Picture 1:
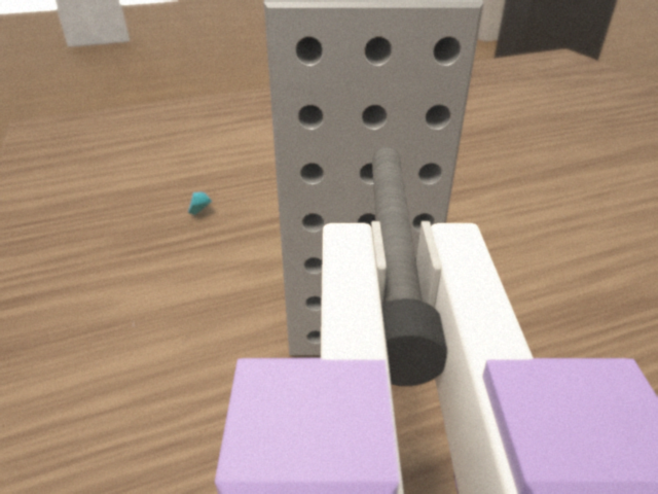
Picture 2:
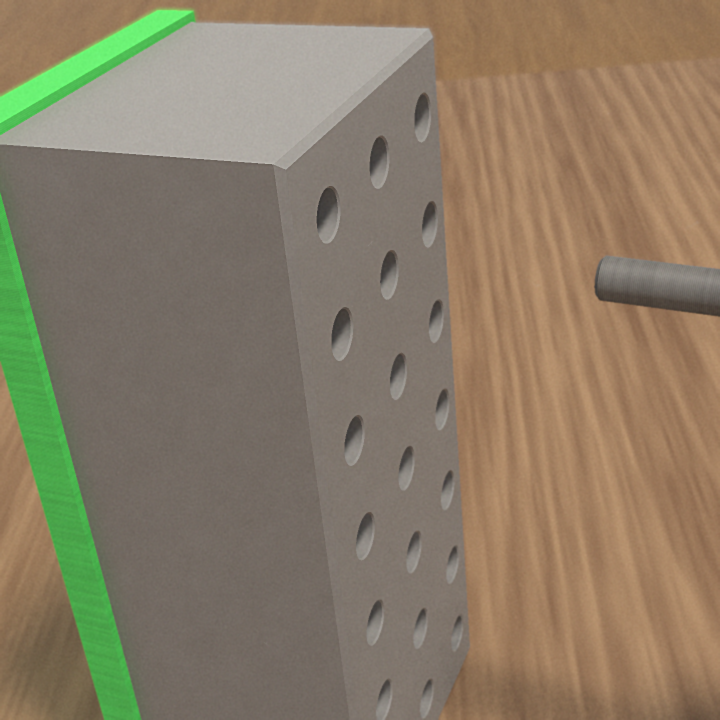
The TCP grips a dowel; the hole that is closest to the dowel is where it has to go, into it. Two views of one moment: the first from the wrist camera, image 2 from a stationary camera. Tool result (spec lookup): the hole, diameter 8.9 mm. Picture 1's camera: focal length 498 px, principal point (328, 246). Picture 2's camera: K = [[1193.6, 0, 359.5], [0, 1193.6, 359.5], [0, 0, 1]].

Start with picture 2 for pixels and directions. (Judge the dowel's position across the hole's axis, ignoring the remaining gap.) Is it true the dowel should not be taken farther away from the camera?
No
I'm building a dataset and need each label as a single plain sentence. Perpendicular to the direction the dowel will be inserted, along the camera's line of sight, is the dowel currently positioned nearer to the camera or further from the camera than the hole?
It is positioned nearer to the camera.
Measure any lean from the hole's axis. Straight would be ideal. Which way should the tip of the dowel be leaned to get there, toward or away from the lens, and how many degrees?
Toward the lens, 2°
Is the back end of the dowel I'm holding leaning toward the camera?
Yes.
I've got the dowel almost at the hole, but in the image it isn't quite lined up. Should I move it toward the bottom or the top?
bottom
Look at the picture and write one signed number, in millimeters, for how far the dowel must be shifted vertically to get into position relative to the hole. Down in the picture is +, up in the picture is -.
+3 mm
